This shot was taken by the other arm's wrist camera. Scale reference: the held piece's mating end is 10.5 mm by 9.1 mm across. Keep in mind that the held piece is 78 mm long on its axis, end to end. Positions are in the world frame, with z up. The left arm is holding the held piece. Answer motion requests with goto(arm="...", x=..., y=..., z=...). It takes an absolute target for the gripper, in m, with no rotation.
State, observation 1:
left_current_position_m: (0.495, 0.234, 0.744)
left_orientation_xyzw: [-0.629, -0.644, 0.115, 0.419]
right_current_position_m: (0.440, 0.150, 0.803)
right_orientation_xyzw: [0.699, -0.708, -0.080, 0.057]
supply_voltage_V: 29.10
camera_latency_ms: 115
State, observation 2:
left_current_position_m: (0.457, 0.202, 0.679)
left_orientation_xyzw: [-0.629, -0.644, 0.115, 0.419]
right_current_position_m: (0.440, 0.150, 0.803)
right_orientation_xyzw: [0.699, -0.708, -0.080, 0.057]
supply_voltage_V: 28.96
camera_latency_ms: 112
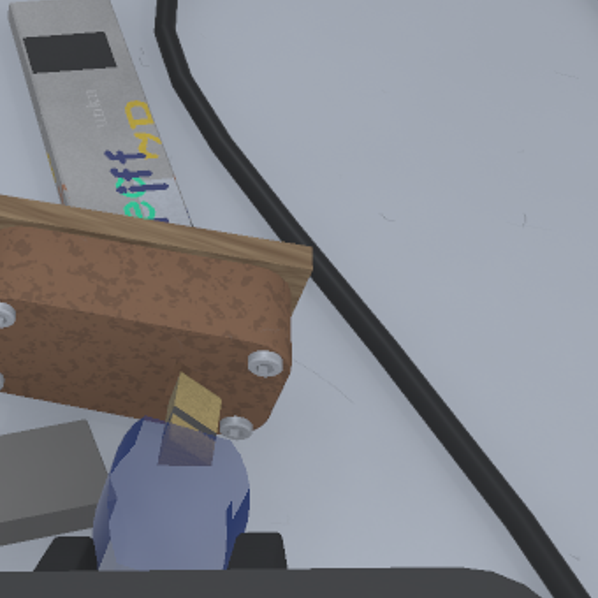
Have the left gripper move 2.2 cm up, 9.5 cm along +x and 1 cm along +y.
goto(arm="left", x=0.552, y=0.212, z=0.701)
